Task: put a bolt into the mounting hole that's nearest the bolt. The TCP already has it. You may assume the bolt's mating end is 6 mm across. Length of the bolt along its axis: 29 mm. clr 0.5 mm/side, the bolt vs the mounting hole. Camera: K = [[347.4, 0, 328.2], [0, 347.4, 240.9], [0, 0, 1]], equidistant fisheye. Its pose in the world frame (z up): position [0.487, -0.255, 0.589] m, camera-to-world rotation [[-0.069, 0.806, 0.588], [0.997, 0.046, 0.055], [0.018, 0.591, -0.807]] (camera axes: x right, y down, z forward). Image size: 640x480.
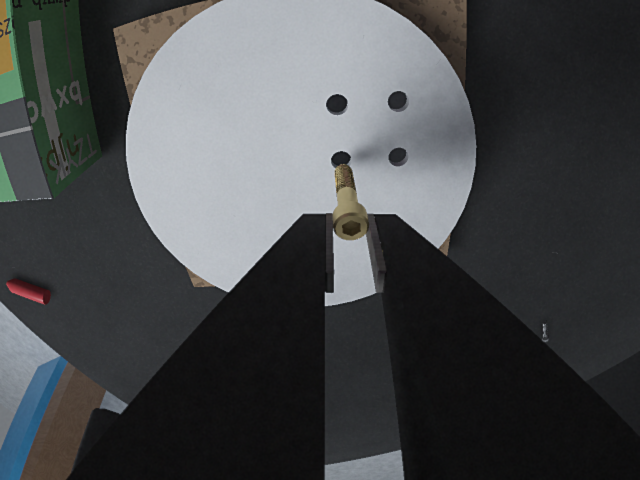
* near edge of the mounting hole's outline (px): [340, 151]
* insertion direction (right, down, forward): [-0.02, -0.59, 0.81]

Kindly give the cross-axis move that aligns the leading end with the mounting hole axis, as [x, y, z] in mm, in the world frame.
[-0.7, -0.3, 0.0]

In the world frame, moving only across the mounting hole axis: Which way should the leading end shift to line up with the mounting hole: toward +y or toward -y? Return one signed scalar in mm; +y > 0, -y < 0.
-0.3

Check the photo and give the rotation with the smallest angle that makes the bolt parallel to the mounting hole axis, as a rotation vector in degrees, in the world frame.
[2, -5, 0]
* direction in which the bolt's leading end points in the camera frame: [-0.04, -0.66, 0.75]
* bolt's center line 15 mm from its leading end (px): [347, 197]
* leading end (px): [343, 171]
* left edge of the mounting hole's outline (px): [330, 162]

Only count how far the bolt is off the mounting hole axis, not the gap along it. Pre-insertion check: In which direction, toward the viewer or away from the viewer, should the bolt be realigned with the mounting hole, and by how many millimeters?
Toward the viewer, 0.7 mm

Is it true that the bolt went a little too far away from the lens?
Yes
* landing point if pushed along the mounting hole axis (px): [342, 162]
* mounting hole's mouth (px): [341, 160]
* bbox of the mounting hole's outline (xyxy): [330, 151, 351, 170]

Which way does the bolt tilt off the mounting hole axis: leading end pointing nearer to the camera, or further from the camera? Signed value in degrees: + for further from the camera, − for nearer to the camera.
-5

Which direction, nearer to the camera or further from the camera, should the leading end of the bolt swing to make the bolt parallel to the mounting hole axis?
further
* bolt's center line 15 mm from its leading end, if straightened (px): [346, 193]

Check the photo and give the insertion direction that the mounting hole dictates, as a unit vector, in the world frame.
[0.00, 0.00, -1.00]

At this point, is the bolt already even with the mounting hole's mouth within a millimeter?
no
